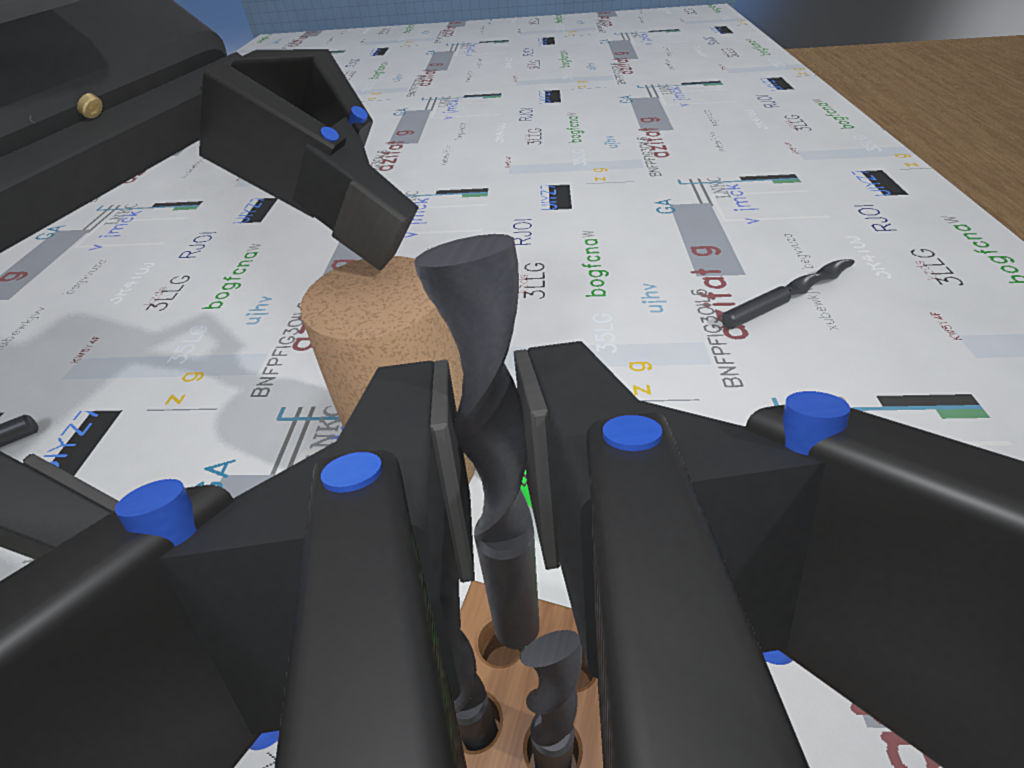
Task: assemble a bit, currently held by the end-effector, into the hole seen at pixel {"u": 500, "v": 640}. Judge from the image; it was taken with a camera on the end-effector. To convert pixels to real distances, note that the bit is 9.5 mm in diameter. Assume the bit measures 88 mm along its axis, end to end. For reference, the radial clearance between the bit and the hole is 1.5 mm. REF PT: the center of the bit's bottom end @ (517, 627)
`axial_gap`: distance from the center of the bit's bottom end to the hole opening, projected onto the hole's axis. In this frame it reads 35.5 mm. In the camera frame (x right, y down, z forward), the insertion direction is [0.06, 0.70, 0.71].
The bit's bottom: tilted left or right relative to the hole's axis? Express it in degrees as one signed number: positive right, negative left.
0
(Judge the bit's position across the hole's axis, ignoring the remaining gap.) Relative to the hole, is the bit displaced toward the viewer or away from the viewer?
Toward the viewer
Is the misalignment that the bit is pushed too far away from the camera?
No
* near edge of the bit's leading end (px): (520, 645)
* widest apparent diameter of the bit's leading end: 37 px
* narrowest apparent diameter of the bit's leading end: 36 px
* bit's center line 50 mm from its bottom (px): (498, 491)
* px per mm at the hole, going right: 3.7
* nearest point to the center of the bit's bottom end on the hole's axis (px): (488, 581)
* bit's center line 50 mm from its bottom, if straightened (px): (498, 491)
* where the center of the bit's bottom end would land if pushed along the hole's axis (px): (524, 680)
